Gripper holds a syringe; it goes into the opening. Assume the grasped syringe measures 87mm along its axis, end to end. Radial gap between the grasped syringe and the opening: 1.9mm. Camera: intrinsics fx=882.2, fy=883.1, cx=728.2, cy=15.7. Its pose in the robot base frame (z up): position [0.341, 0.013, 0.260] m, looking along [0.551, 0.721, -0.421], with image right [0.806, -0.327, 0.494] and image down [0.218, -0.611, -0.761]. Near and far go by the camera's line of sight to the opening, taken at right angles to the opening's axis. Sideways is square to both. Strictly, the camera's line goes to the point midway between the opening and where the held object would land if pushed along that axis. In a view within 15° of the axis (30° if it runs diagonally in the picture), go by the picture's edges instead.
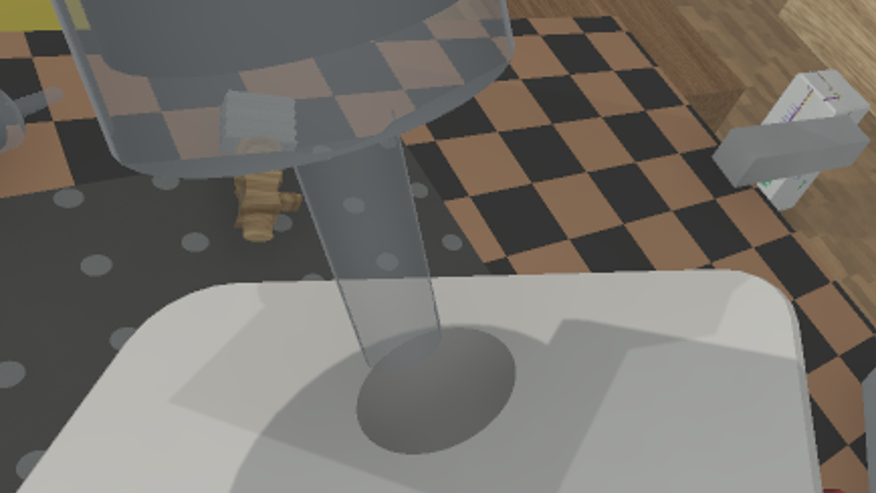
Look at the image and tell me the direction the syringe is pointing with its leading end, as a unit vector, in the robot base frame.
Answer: [0.48, -0.35, -0.81]

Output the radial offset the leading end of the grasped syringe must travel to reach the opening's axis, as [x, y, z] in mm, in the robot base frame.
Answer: [1.3, -1.7, 1.1]

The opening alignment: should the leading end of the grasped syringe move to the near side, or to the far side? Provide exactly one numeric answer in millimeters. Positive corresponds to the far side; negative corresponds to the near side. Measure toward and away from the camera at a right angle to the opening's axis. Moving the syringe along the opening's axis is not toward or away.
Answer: -2

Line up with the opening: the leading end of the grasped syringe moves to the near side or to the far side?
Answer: Near side

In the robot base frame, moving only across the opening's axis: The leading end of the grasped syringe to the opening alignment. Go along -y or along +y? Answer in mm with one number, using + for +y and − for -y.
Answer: -2

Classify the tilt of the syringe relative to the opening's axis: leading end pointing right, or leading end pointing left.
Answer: Right

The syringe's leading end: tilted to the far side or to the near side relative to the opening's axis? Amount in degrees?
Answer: 8.0° to the near side

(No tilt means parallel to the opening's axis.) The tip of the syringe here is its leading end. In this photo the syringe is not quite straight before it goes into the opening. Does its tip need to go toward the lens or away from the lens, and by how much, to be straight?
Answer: Away from the lens, 8.0°

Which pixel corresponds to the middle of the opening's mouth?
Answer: [437, 386]

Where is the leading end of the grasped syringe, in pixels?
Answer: [404, 344]

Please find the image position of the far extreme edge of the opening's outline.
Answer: [425, 333]

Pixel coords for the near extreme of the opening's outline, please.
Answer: [452, 446]

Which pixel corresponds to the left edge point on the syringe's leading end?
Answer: [365, 359]

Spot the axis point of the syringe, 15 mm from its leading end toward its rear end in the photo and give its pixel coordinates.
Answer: [343, 134]

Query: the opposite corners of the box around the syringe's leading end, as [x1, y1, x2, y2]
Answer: [364, 319, 442, 372]

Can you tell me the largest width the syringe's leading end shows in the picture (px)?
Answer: 82

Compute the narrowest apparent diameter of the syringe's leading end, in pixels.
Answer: 44

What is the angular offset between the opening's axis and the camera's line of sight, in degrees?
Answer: 43.3

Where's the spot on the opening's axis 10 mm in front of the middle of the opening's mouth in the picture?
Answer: [411, 265]

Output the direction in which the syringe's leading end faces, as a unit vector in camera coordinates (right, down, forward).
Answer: [0.10, 0.93, 0.35]

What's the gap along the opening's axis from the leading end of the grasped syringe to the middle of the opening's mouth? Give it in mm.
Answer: 2 mm

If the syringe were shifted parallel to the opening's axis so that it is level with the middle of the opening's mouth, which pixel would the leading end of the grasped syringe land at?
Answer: [410, 372]

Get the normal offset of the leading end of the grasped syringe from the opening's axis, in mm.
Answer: 2

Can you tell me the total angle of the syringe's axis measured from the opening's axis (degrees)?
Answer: 8.4
